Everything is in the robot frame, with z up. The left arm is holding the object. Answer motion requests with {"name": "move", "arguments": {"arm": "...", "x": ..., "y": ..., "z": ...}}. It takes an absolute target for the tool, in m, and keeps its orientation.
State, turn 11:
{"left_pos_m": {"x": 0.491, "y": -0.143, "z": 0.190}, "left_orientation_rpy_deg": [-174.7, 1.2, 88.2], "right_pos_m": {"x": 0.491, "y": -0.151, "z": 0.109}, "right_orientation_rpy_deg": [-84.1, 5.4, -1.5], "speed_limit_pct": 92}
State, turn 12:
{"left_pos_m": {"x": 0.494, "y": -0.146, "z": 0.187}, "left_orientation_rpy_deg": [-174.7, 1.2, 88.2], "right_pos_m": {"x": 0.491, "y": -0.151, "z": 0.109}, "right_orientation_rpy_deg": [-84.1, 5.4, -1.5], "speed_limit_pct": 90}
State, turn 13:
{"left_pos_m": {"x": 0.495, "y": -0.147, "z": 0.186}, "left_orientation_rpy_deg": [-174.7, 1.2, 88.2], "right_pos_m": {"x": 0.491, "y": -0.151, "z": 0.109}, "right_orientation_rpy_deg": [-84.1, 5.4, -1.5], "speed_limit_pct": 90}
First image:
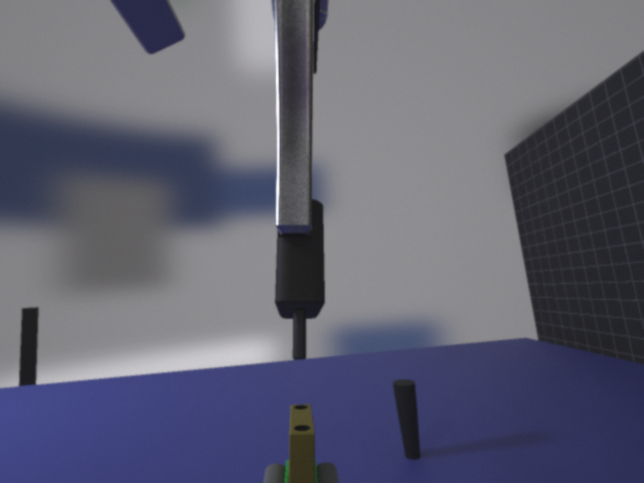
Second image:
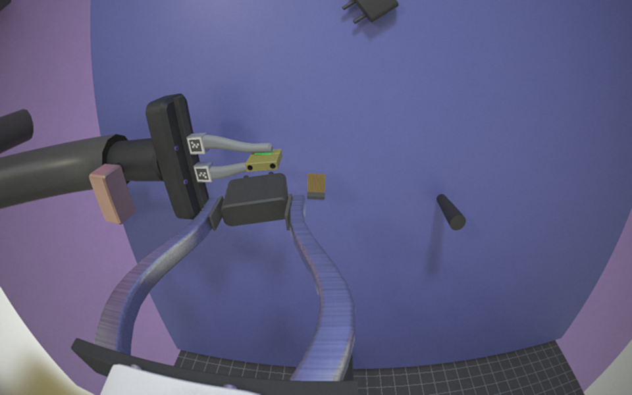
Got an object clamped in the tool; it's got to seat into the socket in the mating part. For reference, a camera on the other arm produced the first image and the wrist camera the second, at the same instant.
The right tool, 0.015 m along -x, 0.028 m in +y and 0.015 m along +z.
{"name": "move", "arguments": {"arm": "right", "x": 0.476, "y": -0.123, "z": 0.124}}
